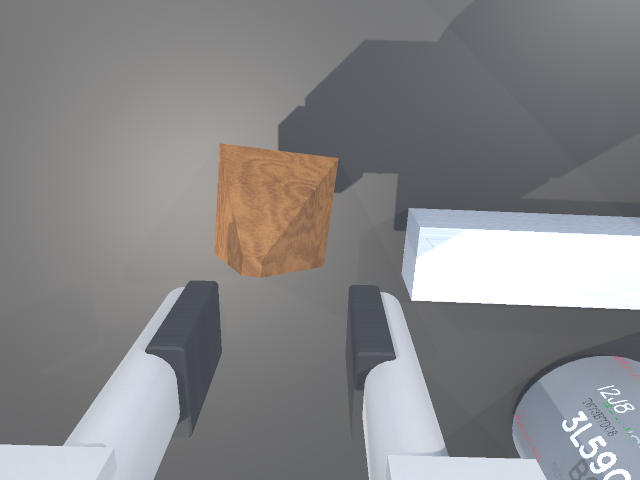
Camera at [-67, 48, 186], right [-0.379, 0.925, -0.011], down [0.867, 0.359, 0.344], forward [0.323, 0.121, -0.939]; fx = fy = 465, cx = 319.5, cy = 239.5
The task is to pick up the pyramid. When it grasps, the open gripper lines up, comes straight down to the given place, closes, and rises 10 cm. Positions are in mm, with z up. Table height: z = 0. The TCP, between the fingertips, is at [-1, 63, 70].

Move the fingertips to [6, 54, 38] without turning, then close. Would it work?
Yes

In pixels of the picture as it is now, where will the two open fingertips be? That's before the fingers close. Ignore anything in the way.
[208, 280] and [311, 283]

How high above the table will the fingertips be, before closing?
38 mm
